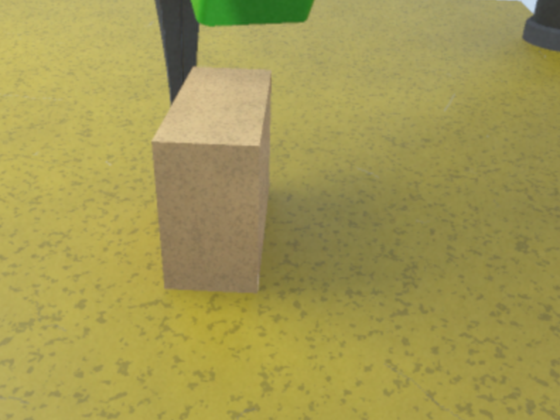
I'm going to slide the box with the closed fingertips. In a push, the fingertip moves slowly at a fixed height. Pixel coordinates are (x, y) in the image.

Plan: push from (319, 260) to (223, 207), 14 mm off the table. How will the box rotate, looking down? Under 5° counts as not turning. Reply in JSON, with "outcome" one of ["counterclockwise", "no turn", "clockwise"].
{"outcome": "clockwise"}
